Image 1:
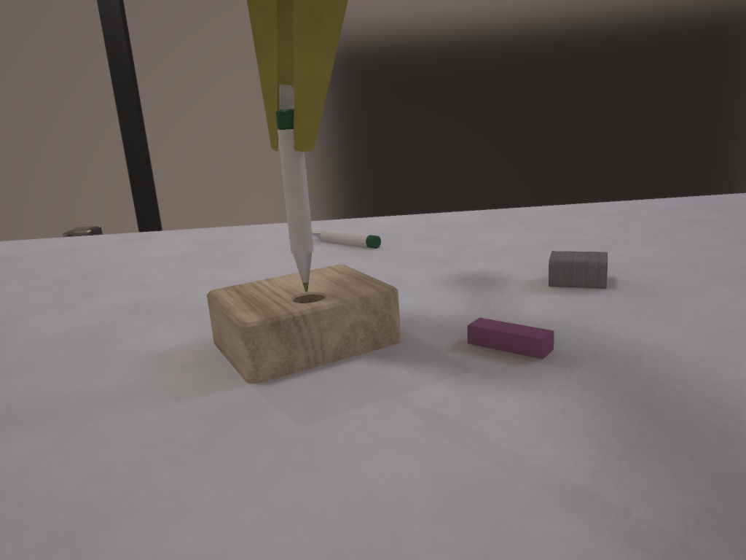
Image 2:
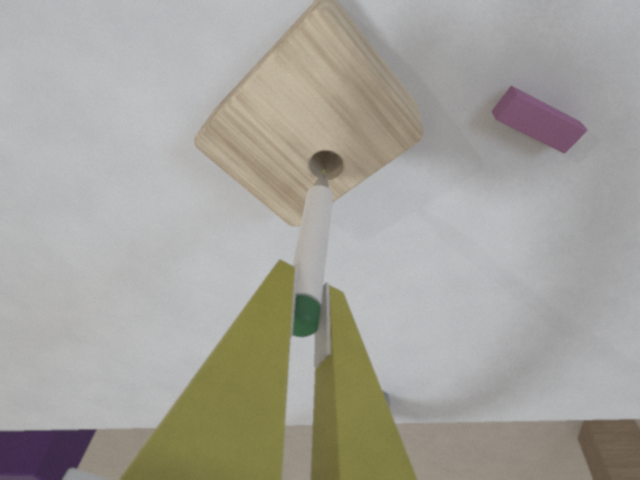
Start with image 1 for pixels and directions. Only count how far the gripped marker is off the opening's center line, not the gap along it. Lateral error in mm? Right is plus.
-0.9 mm
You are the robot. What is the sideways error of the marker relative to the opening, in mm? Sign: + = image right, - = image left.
-0.9 mm
